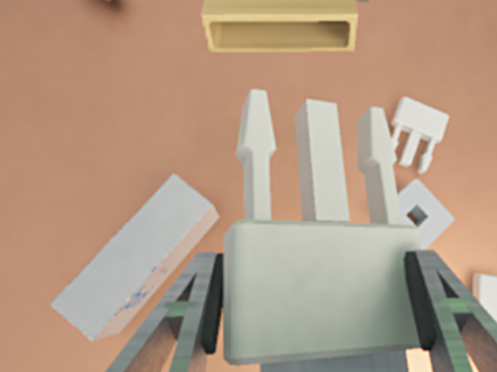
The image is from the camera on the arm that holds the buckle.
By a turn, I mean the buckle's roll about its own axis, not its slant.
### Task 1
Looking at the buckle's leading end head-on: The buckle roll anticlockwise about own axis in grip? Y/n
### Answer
yes
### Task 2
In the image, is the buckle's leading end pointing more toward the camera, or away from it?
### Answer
away
